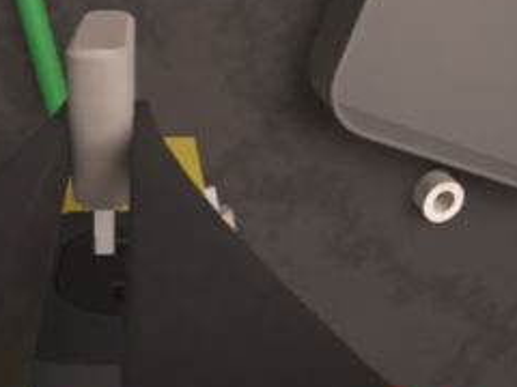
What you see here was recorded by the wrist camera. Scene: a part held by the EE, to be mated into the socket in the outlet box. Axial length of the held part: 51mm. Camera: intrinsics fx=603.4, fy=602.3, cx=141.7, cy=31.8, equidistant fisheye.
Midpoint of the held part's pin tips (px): (107, 224)
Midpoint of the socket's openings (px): (122, 267)
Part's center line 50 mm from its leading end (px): (103, 30)
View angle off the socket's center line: 54°
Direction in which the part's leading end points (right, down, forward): [0.00, 0.97, 0.23]
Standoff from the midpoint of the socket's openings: 21.4 mm
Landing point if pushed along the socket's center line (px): (109, 290)
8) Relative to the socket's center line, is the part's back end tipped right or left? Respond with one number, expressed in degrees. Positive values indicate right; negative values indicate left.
0
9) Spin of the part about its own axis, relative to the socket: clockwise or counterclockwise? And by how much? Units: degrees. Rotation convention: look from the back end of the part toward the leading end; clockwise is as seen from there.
0°
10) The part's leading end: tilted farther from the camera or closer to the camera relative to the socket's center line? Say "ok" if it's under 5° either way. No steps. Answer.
ok
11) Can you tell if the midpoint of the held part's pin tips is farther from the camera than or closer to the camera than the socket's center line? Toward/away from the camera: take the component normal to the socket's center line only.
Closer
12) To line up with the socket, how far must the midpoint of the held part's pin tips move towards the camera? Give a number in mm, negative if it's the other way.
-10.6
